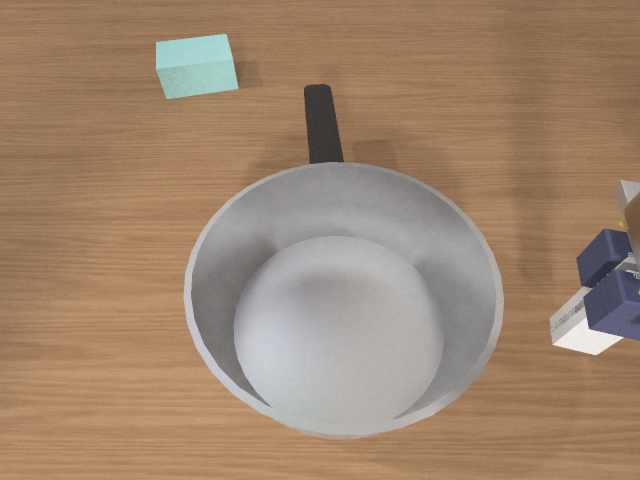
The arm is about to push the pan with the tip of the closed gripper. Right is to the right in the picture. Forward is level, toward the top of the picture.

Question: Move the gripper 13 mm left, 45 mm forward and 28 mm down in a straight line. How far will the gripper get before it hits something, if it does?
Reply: All the way
